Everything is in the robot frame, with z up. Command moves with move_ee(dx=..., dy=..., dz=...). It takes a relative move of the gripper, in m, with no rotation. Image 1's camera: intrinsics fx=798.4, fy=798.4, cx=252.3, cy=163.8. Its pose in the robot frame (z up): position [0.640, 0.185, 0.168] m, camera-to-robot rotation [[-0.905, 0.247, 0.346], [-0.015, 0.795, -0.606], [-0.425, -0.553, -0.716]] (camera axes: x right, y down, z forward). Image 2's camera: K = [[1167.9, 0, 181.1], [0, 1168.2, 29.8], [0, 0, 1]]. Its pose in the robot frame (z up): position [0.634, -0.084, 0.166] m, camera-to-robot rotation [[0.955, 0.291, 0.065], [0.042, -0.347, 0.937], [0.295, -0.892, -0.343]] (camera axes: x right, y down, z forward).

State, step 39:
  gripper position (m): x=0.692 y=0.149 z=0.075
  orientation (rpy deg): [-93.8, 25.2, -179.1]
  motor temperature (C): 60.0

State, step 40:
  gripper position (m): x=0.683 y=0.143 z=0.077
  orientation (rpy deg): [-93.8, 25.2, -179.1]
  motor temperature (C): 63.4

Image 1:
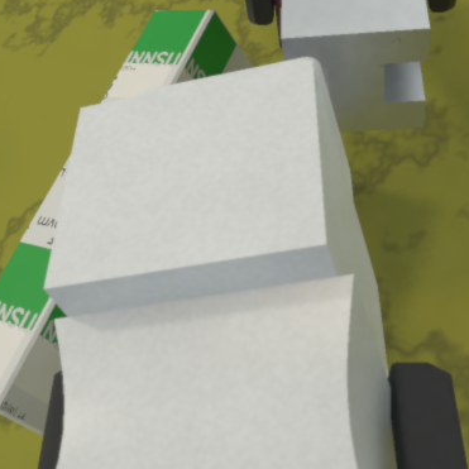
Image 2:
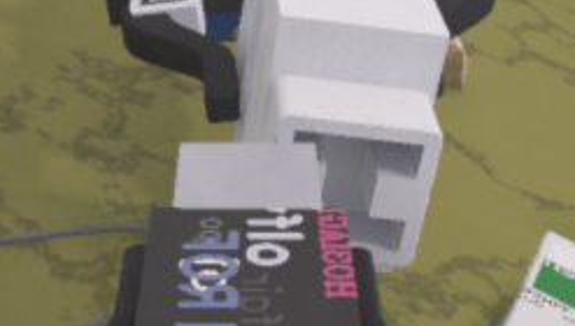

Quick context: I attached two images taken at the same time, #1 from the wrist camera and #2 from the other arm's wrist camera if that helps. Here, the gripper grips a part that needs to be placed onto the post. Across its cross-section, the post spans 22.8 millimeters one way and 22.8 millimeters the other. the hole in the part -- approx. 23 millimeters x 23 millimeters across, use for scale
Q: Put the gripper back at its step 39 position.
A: move_ee(dx=0.009, dy=0.006, dz=-0.002)

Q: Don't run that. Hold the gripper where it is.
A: move_ee(dx=0.000, dy=0.000, dz=0.000)
